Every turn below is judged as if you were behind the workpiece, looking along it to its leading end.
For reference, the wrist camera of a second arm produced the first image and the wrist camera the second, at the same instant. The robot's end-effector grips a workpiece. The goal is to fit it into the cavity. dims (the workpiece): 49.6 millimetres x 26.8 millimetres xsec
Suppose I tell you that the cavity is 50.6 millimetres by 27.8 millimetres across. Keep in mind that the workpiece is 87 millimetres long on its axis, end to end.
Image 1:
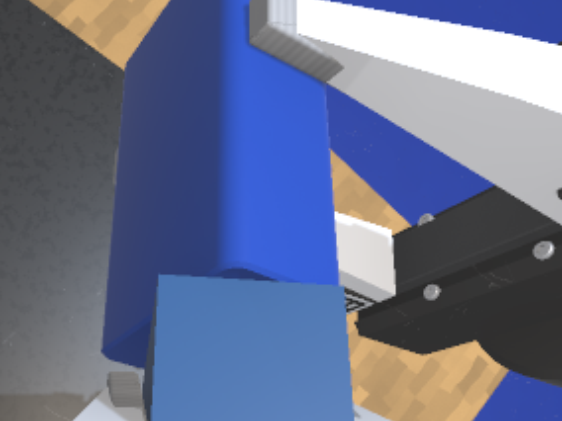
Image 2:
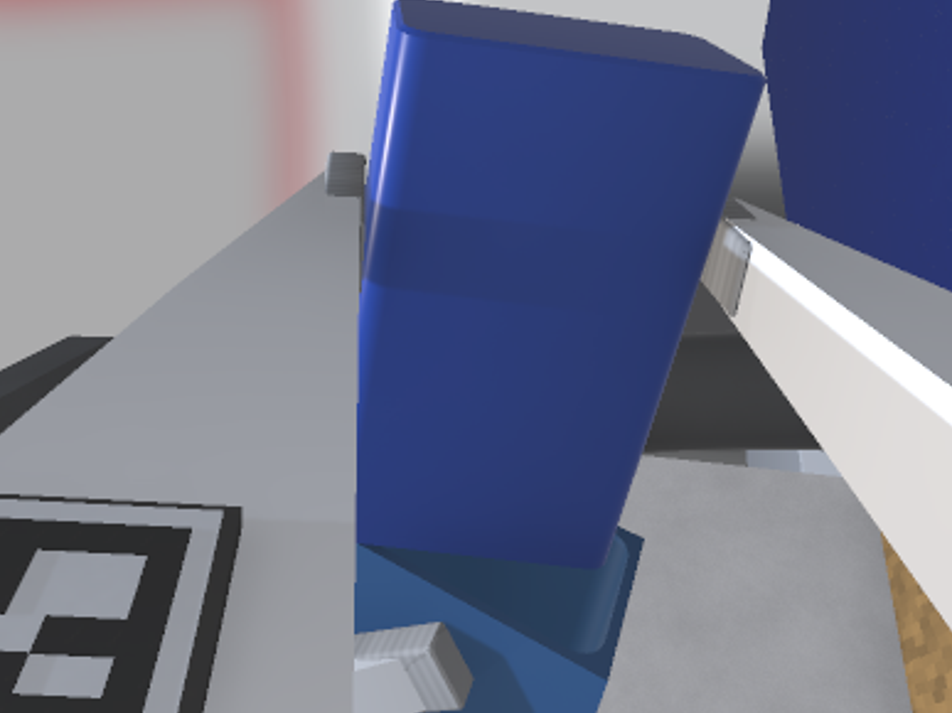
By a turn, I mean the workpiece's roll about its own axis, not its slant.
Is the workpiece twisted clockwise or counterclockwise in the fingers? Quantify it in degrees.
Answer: 0°
